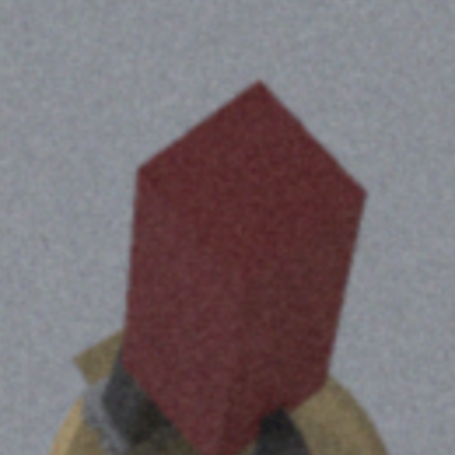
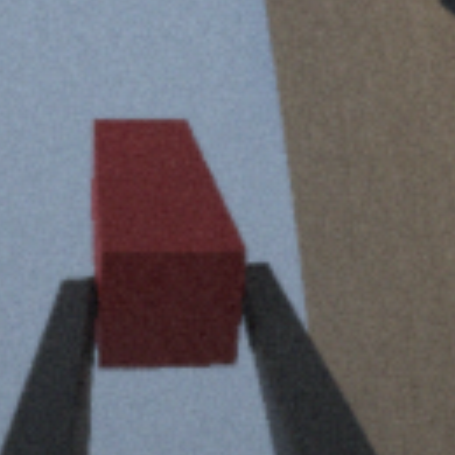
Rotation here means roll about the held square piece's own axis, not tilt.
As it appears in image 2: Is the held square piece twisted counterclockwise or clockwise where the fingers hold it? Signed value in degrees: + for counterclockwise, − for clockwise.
-7
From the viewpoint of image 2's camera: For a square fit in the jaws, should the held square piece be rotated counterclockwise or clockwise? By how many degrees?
7° counterclockwise
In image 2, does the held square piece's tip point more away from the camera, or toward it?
away
